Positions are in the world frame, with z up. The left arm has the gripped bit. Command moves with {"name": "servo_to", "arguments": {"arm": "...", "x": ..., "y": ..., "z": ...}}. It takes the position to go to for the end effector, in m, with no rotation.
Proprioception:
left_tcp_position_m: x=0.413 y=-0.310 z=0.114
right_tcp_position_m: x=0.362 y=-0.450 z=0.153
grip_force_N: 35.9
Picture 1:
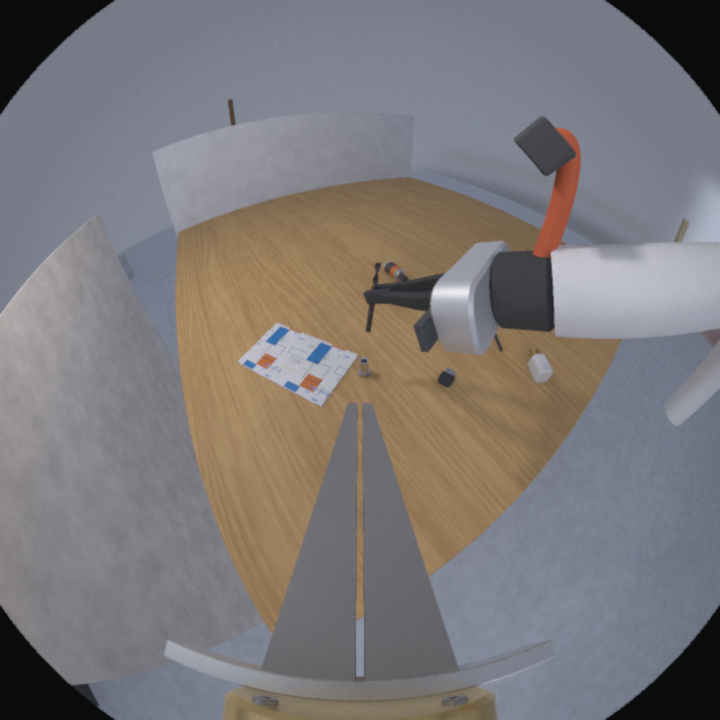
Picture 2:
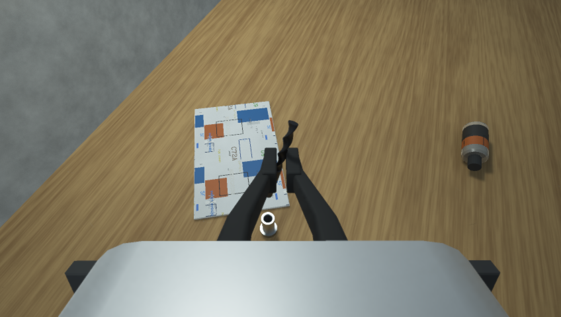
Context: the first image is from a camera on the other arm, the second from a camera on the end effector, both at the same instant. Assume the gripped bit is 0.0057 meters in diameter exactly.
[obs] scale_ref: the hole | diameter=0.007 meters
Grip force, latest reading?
35.9 N
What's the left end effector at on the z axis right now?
0.114 m
